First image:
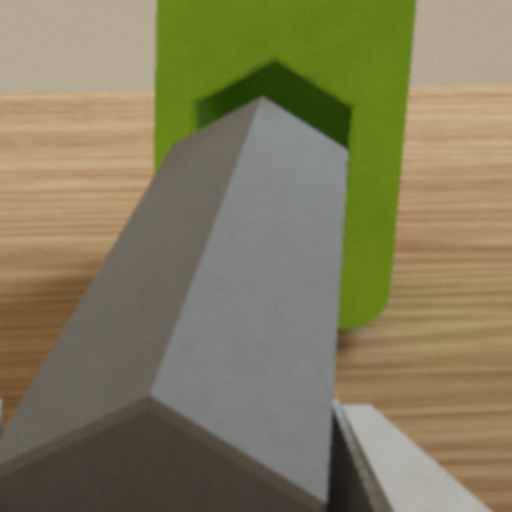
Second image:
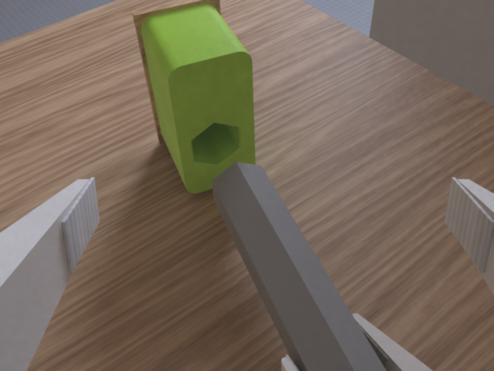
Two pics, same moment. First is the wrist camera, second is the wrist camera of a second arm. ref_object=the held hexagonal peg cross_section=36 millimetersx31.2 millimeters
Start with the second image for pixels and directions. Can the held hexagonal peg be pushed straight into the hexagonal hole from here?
Yes. It's lined up and straight, so guide it straight in.
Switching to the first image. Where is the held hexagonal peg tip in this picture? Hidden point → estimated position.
(257, 195)
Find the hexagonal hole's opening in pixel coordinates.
(271, 151)
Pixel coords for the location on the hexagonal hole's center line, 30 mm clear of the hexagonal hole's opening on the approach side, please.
(260, 186)
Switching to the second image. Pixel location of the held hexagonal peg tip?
(236, 182)
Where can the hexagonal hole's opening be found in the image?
(216, 145)
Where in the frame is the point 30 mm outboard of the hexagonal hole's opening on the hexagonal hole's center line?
(233, 175)
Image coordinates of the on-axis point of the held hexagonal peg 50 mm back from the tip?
(270, 243)
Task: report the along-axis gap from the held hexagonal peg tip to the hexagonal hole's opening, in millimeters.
36 mm
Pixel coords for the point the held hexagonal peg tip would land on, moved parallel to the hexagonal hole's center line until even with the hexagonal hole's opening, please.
(216, 145)
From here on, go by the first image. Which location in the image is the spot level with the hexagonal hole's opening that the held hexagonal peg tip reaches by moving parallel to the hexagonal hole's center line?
(270, 151)
